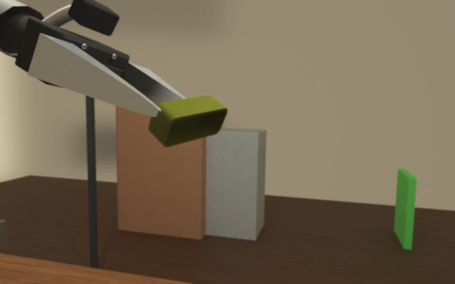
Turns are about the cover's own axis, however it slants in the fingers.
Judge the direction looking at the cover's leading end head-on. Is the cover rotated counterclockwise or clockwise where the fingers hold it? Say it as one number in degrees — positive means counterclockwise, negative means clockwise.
19
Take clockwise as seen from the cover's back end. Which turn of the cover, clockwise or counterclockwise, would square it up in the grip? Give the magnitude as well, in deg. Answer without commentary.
counterclockwise, 19°
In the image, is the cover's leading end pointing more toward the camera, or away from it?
toward
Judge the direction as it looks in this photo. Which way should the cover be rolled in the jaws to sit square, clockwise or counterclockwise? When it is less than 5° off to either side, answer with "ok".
clockwise
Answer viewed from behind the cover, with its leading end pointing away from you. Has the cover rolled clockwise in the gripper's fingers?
yes
